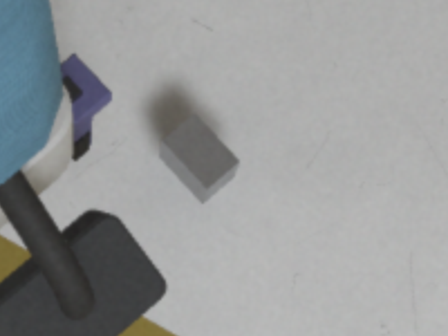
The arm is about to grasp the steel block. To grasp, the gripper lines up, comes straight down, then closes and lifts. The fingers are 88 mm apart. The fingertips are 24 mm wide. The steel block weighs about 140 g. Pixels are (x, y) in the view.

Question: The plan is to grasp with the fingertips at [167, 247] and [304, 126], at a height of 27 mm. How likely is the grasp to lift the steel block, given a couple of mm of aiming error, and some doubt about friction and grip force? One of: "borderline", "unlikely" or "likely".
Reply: borderline
